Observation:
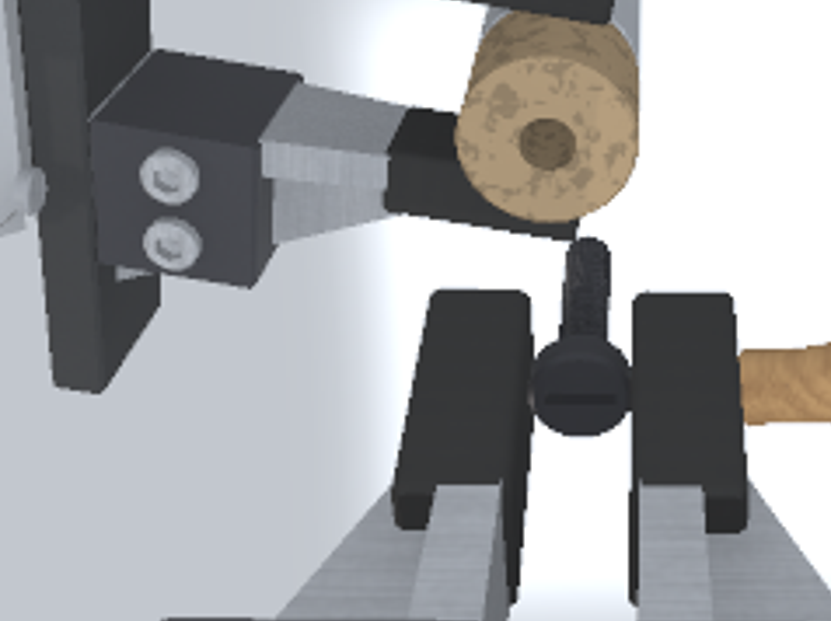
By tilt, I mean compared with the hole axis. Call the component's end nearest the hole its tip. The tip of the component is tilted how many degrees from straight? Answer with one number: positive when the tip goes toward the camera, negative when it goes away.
-2°
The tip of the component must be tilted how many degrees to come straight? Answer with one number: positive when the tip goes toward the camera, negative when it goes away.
+2°
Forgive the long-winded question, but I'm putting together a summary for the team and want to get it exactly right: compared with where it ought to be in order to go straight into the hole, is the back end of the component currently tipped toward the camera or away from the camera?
Toward
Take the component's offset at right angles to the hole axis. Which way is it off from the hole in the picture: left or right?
Right
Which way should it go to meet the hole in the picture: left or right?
Left
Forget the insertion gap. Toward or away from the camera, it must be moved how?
Toward the camera
